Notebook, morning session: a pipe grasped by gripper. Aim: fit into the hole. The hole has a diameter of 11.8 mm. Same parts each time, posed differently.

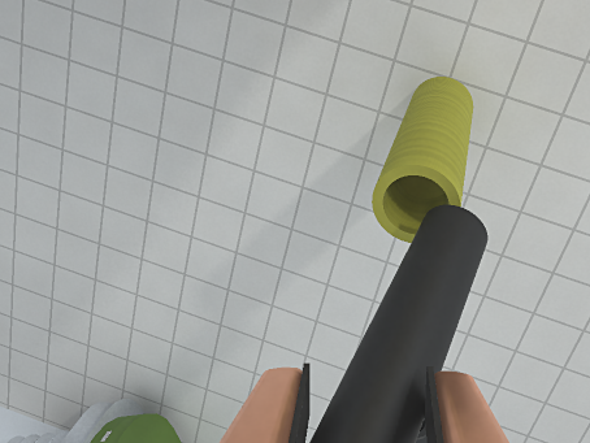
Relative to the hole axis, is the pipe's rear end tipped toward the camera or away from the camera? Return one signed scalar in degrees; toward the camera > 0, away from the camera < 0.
-11

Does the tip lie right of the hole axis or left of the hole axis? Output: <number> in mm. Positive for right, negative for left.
7.4

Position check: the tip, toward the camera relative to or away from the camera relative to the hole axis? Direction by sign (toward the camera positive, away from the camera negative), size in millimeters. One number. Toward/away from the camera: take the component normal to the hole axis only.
-1.4
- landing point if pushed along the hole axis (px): (456, 221)
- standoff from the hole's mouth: 3.6 mm

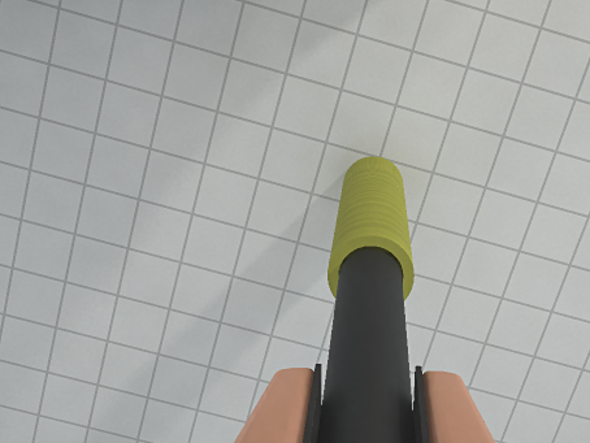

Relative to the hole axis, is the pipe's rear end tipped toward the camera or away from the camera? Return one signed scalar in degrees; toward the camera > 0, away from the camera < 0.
0

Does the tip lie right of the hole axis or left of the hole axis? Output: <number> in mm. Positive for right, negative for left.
-0.1

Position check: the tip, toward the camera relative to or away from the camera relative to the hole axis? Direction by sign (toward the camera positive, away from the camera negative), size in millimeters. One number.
-0.1
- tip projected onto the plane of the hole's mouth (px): (370, 276)
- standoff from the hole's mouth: 1.2 mm

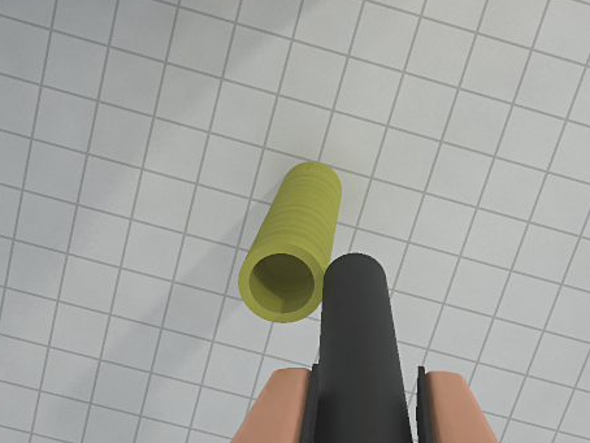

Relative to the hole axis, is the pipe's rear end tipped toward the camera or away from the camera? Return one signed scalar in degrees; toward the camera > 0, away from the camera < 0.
1

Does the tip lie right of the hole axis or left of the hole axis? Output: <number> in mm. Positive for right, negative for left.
12.8

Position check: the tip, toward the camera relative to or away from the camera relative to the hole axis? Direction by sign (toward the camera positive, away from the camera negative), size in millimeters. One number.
3.1
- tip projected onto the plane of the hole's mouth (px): (354, 281)
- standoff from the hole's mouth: 0.5 mm

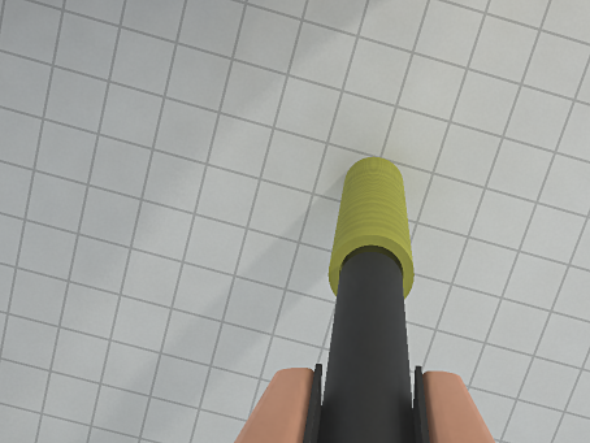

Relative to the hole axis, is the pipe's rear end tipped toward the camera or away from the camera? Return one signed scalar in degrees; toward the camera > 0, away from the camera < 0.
0

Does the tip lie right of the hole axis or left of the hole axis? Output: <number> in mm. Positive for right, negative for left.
-0.1

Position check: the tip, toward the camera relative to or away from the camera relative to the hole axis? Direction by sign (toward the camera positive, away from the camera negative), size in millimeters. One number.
0.0
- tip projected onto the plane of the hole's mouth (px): (370, 274)
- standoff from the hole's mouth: 2.5 mm

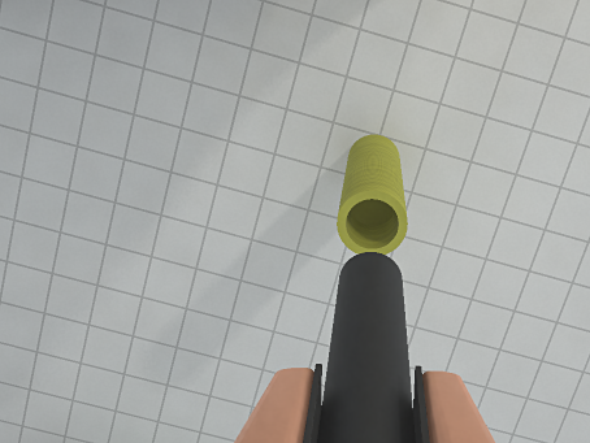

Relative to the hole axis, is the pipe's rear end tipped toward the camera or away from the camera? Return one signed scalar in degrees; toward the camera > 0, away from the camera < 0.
0

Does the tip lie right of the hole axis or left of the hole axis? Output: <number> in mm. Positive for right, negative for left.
0.0

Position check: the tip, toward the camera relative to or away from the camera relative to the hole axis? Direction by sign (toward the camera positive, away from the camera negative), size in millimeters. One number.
0.0
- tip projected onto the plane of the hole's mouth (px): (372, 224)
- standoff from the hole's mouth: 26.9 mm

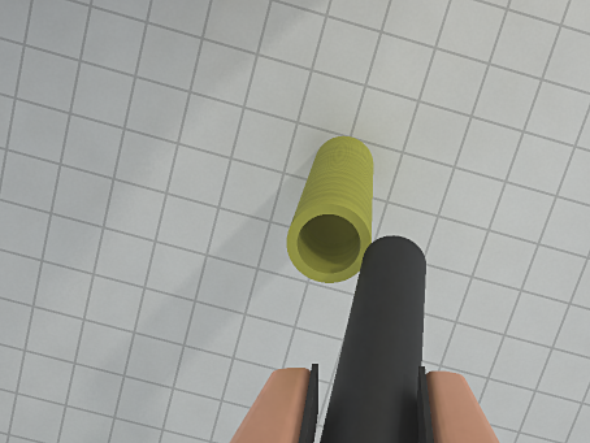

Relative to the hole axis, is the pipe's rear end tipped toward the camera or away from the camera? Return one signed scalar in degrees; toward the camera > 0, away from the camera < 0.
-6

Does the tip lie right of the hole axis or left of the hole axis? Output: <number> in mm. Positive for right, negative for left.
12.0

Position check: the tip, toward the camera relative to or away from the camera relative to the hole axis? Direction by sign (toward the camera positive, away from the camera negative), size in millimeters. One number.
-0.8
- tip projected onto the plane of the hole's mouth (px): (393, 252)
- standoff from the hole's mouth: 5.0 mm

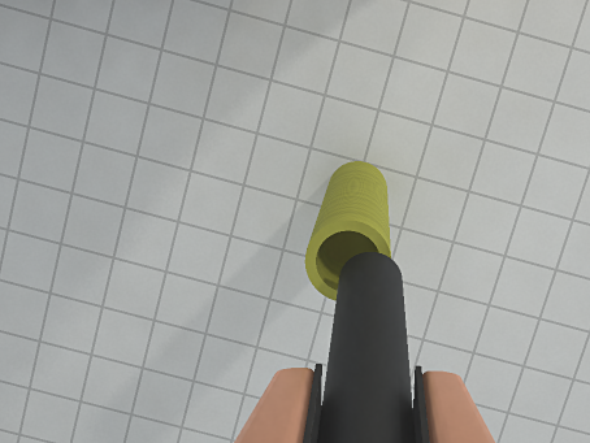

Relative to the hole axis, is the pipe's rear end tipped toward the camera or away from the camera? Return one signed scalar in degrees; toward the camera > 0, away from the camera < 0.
-4

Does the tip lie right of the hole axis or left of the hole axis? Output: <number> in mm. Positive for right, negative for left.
4.3

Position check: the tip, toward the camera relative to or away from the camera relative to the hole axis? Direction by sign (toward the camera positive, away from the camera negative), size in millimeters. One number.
-2.4
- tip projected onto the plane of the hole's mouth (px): (370, 276)
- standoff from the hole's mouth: 2.2 mm

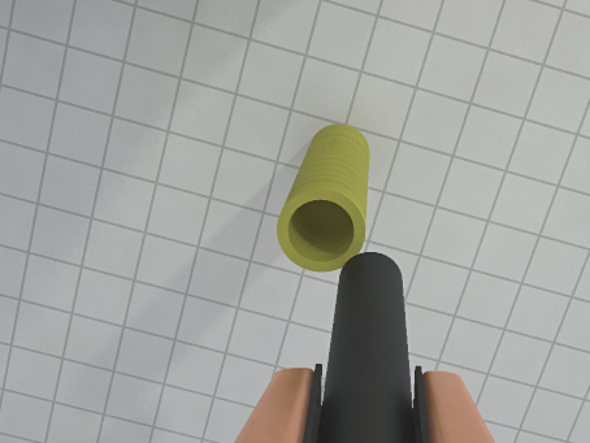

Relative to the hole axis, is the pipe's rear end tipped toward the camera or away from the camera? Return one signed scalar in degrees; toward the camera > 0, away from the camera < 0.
0

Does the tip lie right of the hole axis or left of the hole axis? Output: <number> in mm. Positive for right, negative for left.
9.8

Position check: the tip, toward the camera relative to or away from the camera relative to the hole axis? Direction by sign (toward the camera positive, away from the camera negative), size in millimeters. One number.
-8.0
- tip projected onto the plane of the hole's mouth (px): (370, 279)
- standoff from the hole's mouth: 0.9 mm
